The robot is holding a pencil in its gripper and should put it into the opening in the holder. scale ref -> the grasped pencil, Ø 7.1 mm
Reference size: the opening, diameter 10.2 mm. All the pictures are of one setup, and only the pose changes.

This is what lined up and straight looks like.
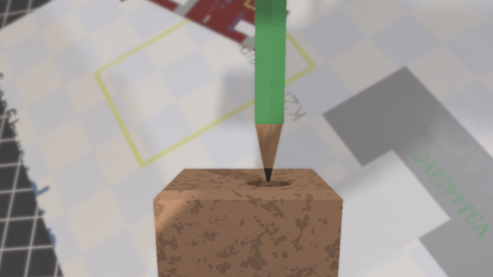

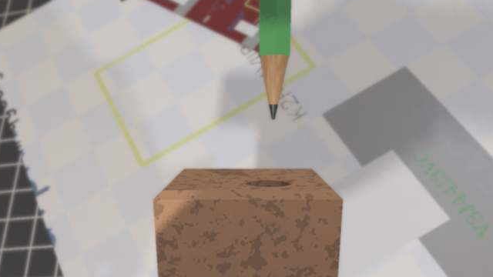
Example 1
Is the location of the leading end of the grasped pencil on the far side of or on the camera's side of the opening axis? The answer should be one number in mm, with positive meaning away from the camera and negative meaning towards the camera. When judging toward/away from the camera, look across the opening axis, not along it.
0.1
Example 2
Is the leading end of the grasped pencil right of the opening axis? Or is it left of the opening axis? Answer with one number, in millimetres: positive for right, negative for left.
0.9
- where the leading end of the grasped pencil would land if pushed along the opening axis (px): (272, 182)
